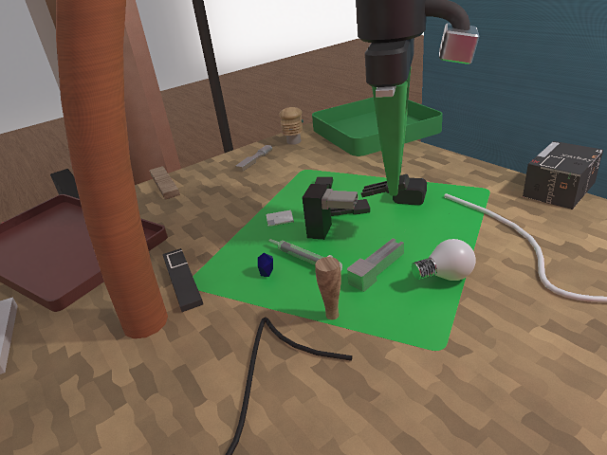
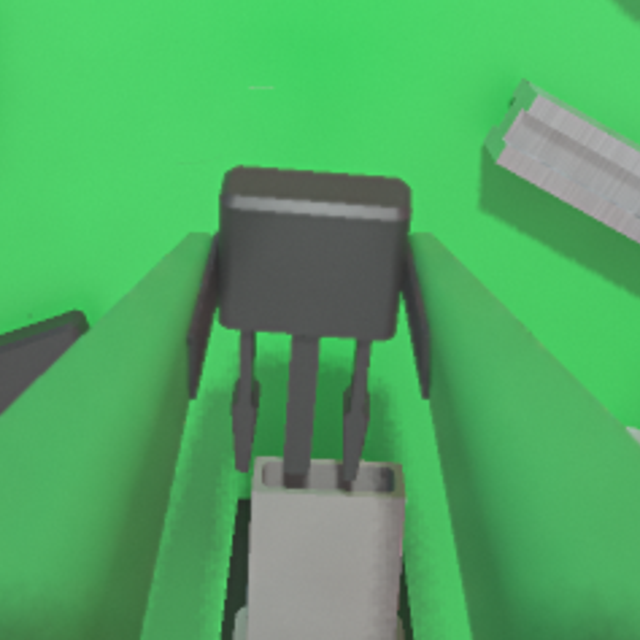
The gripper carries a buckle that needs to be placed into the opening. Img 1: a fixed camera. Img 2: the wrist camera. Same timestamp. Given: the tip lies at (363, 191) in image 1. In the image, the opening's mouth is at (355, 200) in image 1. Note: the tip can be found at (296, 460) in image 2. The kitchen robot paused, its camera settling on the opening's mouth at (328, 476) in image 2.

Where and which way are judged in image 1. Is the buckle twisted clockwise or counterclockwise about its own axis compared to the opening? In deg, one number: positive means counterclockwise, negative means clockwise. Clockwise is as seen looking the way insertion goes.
-2
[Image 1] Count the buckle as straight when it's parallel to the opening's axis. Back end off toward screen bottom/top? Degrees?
Toward screen top, 16°
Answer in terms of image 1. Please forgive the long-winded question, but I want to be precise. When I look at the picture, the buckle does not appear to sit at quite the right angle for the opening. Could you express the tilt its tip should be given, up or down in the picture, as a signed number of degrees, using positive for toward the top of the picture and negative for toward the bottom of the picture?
+16°
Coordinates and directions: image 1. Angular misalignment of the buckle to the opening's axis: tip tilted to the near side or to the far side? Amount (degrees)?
10° to the far side
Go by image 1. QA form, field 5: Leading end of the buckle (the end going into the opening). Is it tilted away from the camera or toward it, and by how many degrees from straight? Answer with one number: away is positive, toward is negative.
10°
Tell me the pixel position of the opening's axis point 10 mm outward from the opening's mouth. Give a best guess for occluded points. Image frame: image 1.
(364, 200)
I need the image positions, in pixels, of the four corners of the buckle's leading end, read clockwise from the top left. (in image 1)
(364, 186), (365, 190), (362, 197), (360, 193)
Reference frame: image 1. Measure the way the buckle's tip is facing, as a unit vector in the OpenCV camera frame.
[-0.86, 0.19, 0.47]
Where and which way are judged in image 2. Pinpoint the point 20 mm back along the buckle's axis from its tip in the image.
(304, 359)
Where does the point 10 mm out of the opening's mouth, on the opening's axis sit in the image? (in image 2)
(332, 417)
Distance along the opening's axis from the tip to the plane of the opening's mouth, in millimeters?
7.6 mm
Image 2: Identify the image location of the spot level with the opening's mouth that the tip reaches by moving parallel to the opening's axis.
(294, 508)
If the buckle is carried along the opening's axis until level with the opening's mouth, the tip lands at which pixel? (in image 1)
(356, 191)
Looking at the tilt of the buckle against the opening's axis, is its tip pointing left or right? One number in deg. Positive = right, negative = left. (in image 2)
-1
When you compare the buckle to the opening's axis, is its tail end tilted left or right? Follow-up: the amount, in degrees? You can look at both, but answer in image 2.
1° right
